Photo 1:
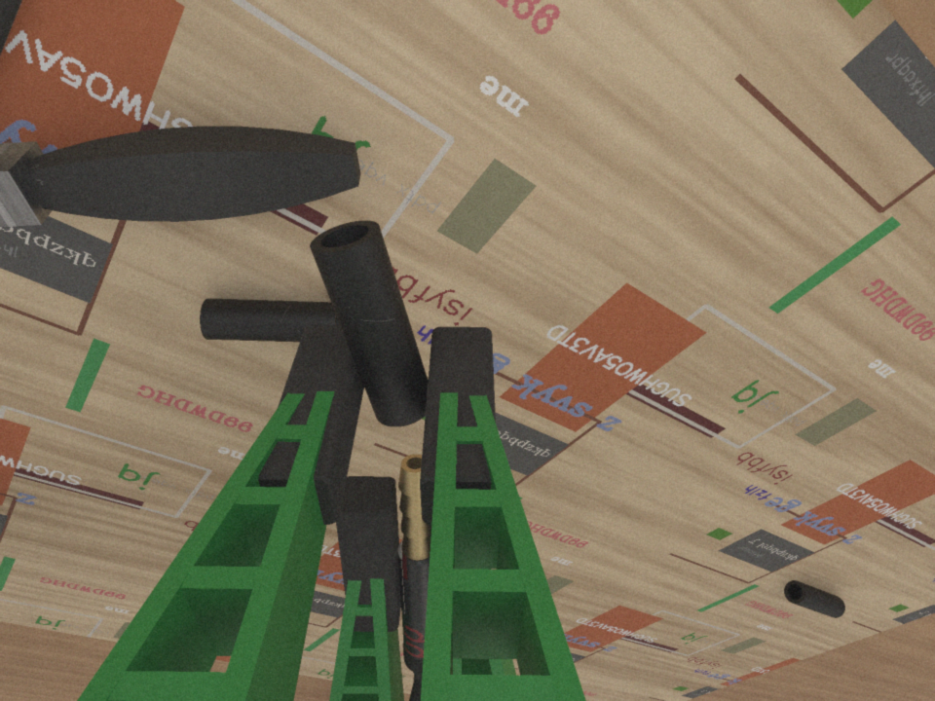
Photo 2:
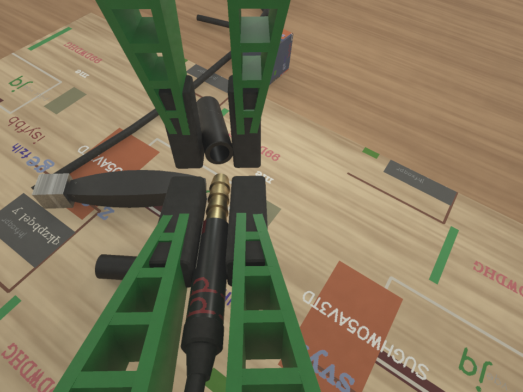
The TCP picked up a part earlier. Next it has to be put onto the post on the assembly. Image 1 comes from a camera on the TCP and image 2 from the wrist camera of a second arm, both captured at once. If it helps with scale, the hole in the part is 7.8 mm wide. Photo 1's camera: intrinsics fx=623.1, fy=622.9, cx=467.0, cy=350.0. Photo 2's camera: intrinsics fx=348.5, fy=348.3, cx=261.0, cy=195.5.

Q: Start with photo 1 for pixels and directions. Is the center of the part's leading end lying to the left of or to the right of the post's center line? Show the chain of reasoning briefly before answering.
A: Leading end at (405, 407), post at (415, 463)
Gap along the axis ≈ 14.6 mm
Pushed straight on, it lands at (407, 468)
Its miss has a component of 7.7 px to the left
Scale that way ≈ 5.03 px/mm
Offset = 7.7 / 5.03 = 1.5 mm
Answer: Left
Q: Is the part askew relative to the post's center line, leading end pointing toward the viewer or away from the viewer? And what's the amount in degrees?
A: Away, 3 deg
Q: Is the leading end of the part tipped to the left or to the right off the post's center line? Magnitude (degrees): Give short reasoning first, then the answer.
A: Leading end at (405, 407)
30 mm back along its center line: (355, 265)
If it were straight, that would be at (398, 256)
The difference has a component of 43.0 px to the left
At about 6.22 px/mm, that's 43.0 / 6.22 = 6.9 mm
Its rear end leans asin(6.9 / 30) = 13° that way, so its leading end points to the right
Answer: Right, 13 deg
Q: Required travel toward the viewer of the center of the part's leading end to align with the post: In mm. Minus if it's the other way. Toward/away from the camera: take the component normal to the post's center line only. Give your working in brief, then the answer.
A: Photo 1: leading end at (405, 407), post at (415, 463)
Photo 2: leading end at (219, 153), post at (220, 179)
Let g be the gap along the axis, d the offset away from photo 1's camera, and s the offset to the right in photo 1
s ≈ -1.5 mm
In photo 1 it looks 10.3 mm out along the axis: 0.77 g + 0.64 d = 10.3
In photo 2 it looks 10.1 mm out along the axis: 0.62 g - 0.78 d + 0.04 s = 10.1
Solving: g = 14.6 mm, d = -1.4 mm
Answer: -1.4
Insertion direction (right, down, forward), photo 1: [-0.01, 0.87, 0.49]
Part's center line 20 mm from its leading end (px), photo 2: (212, 125)
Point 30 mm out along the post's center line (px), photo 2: (225, 136)
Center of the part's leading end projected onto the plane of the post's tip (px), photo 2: (216, 176)
